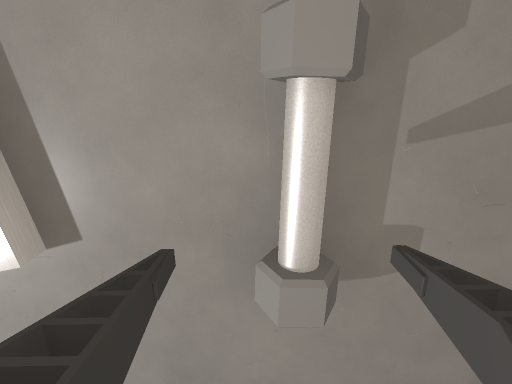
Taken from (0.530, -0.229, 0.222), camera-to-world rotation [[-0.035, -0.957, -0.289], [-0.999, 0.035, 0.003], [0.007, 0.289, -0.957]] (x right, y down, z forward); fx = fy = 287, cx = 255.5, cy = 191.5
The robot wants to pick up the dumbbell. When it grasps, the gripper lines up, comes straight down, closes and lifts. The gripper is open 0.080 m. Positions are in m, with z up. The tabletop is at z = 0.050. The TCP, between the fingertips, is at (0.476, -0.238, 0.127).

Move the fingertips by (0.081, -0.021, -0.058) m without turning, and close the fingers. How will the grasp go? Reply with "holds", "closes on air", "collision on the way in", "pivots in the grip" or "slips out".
pivots in the grip

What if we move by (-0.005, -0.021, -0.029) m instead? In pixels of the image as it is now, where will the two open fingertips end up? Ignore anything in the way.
(236, 233) and (405, 230)

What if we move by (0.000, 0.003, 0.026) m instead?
(141, 304) and (423, 299)

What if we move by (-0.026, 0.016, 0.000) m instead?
(142, 317) and (344, 314)
